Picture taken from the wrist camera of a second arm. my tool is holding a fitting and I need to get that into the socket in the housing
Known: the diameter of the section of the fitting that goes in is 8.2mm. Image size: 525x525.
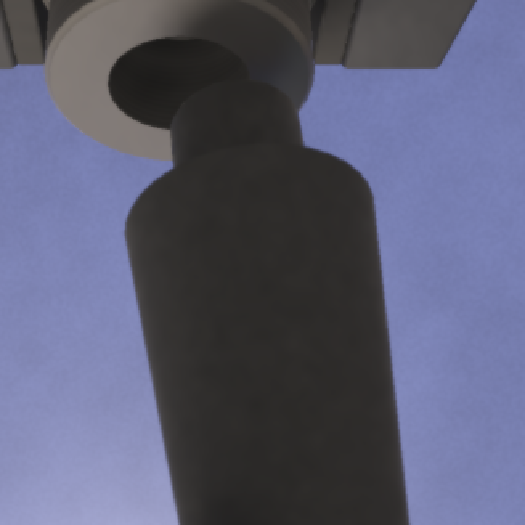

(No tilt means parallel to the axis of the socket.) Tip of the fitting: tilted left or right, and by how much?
Left by 5°
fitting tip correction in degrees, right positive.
5
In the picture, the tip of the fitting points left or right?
left
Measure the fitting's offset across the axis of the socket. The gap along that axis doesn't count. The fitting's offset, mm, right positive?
3 mm
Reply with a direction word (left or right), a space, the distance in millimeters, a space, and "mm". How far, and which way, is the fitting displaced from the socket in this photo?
right 3 mm
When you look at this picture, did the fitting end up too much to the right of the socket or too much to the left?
right
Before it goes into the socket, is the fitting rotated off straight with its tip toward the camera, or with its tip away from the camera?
It's rotated with its tip away from the camera.
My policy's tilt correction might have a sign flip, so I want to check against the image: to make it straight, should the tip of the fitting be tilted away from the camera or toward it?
The tip should be tilted toward the camera.
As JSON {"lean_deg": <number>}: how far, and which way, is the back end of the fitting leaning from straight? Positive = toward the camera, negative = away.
{"lean_deg": 5}
